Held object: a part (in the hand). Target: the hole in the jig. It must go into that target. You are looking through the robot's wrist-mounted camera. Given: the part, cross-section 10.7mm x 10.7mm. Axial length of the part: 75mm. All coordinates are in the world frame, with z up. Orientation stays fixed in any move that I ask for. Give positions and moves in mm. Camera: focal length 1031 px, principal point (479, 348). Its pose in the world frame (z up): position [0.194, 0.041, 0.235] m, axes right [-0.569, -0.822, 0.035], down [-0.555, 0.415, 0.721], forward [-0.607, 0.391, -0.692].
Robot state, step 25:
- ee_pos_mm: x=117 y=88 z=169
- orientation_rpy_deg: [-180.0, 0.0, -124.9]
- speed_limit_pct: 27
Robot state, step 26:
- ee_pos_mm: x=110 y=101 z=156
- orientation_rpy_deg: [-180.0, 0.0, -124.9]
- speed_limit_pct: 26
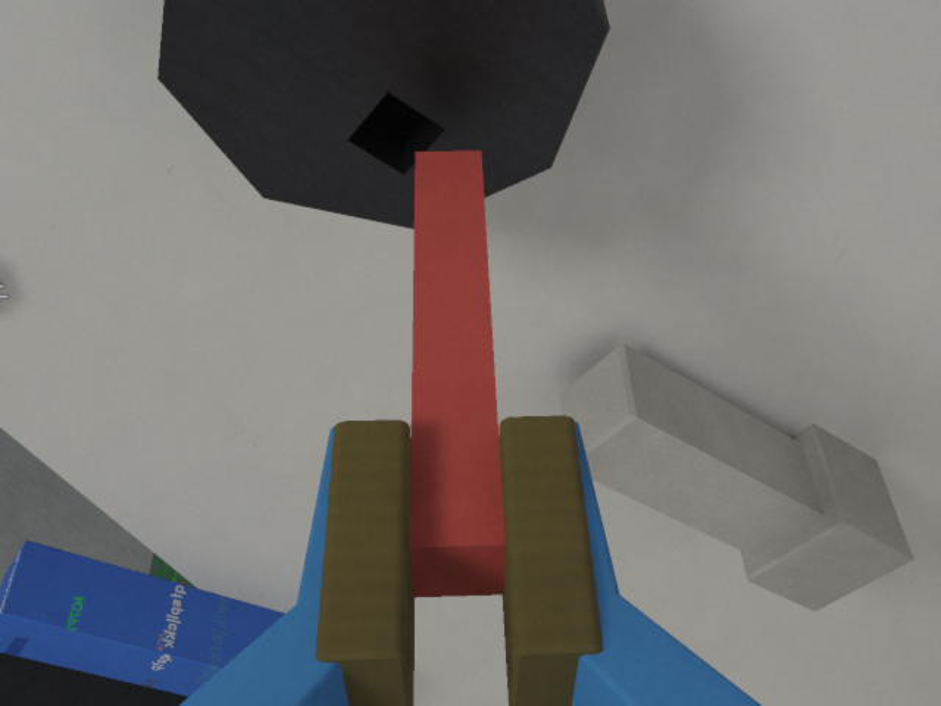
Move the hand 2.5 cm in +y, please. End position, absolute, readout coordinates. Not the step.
x=110 y=126 z=156
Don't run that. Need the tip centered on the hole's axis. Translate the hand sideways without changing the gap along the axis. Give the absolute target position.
x=115 y=108 z=156
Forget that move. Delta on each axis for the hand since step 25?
x=-7 y=13 z=-13
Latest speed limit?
26%
